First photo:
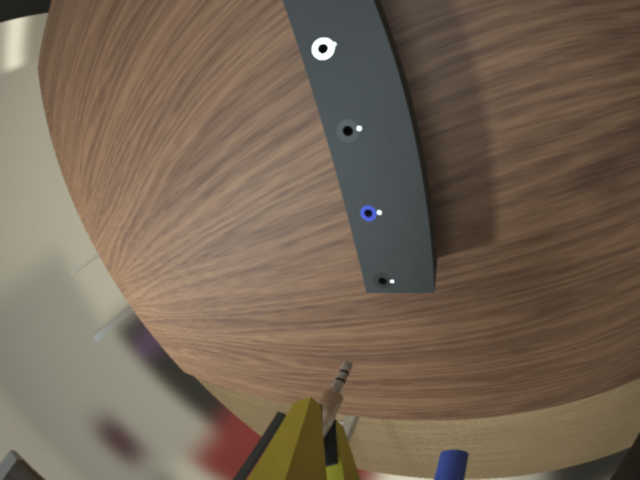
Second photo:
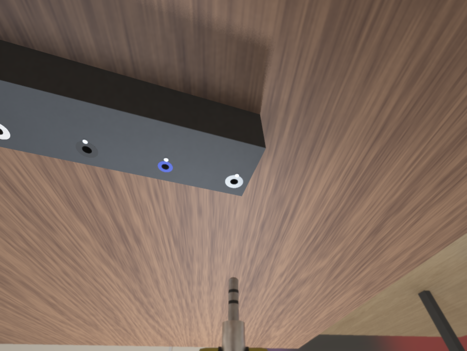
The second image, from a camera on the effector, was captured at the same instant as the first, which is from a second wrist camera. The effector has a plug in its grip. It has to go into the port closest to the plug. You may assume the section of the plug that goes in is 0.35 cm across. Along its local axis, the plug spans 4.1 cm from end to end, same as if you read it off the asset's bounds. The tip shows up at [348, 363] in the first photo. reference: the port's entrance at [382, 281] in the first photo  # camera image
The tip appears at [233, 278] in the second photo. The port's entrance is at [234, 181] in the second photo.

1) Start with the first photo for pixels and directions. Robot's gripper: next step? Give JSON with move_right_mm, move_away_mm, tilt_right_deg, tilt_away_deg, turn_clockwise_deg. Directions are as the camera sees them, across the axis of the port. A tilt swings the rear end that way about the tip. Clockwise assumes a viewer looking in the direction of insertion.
{"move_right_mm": 0.2, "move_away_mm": 0.3, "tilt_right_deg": 0, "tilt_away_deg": 0, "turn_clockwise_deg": 0}
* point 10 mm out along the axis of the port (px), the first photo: [377, 293]
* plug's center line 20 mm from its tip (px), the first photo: [326, 410]
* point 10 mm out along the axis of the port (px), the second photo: [234, 196]
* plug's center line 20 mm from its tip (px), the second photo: [233, 346]
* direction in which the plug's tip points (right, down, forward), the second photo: [0.00, -0.69, 0.72]
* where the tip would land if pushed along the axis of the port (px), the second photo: [233, 181]
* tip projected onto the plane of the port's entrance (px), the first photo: [382, 280]
